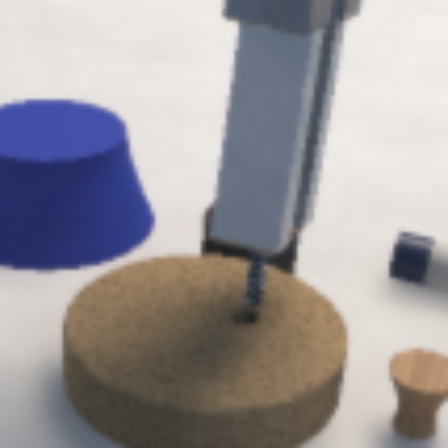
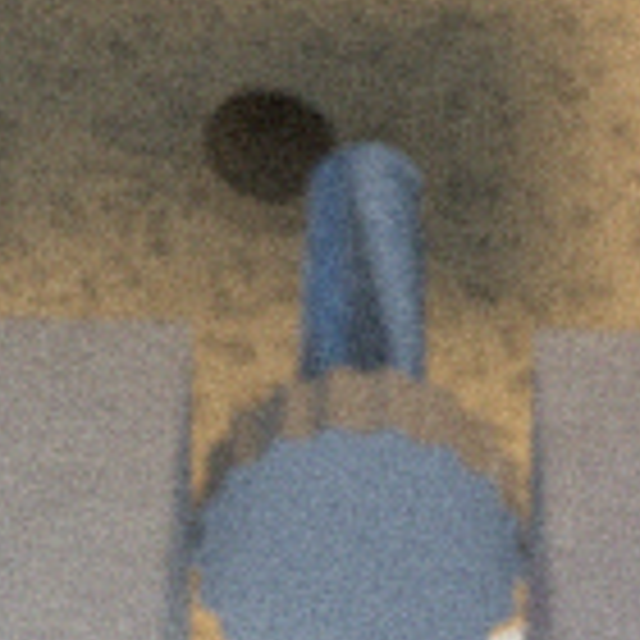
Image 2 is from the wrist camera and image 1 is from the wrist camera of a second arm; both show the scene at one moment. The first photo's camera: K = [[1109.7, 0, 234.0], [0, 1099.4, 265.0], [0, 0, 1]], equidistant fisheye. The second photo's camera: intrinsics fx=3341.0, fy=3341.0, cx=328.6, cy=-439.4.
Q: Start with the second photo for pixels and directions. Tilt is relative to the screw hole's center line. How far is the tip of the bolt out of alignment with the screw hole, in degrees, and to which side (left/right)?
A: 9 degrees, left
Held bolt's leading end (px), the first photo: (252, 303)
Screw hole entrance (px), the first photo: (245, 316)
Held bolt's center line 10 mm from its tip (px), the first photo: (256, 275)
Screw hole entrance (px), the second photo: (265, 159)
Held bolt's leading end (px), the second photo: (365, 191)
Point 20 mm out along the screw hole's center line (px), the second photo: (174, 403)
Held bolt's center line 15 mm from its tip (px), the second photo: (362, 379)
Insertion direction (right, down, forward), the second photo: [0.19, -0.39, 0.90]
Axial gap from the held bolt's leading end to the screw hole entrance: 2 mm
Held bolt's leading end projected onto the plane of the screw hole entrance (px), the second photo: (371, 172)
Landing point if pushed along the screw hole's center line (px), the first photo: (251, 308)
